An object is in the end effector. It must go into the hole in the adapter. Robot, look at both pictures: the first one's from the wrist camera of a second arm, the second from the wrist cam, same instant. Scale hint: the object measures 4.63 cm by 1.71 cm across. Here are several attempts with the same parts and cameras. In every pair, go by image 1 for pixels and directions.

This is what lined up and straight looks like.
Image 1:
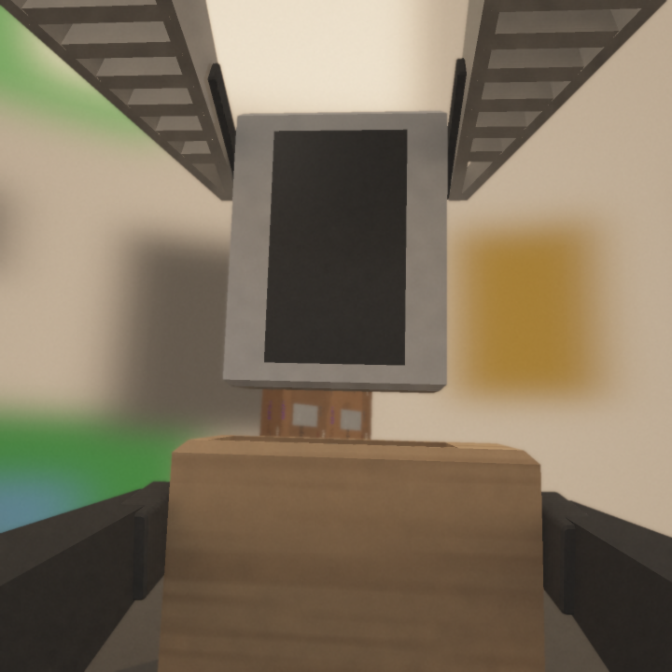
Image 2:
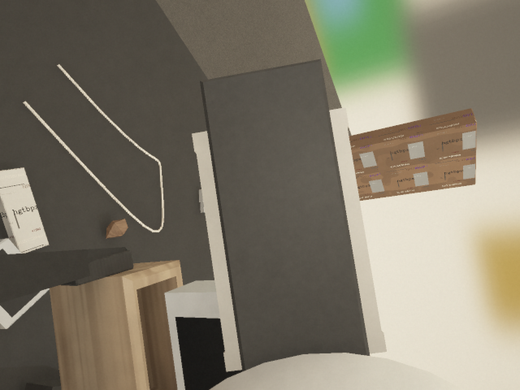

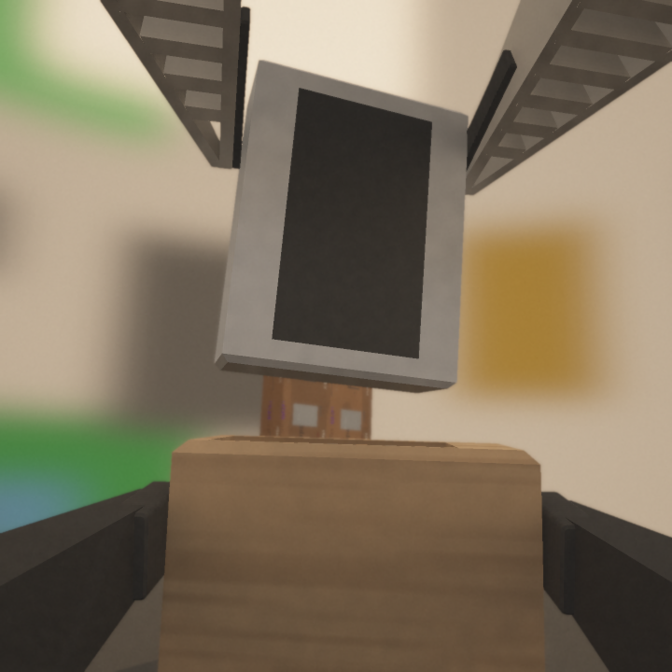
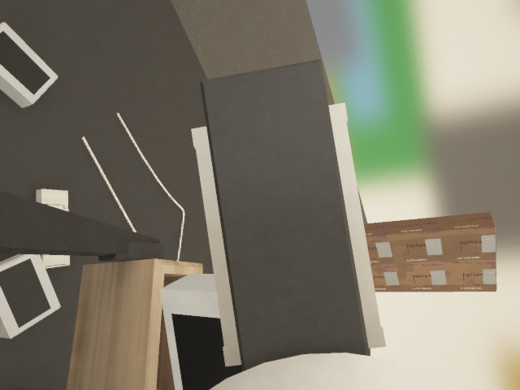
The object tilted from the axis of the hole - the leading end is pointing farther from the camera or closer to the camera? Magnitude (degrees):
3 deg closer
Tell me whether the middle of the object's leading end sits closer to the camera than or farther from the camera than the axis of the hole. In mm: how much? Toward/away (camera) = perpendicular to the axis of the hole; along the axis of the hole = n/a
11.0 mm closer
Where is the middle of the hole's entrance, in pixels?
(334, 441)
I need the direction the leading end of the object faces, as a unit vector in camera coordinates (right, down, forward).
[-0.08, 0.98, -0.19]

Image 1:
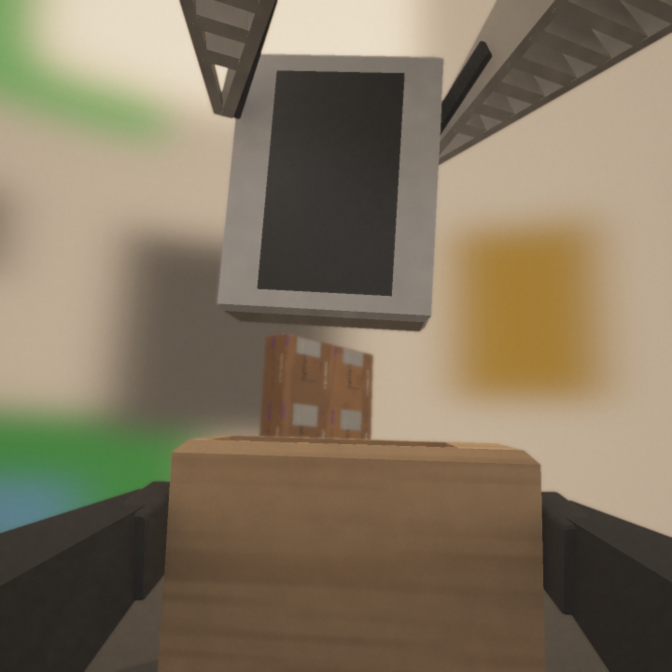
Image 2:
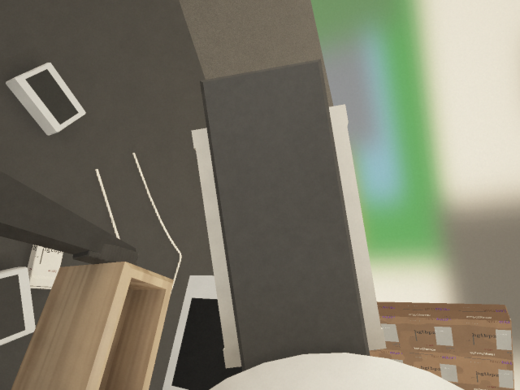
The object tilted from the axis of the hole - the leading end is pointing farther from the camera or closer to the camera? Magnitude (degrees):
0 deg
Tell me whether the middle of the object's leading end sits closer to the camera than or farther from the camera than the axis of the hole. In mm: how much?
3.0 mm farther
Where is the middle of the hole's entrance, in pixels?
(334, 441)
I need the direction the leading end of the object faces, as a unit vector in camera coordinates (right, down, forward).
[-0.07, 0.99, -0.13]
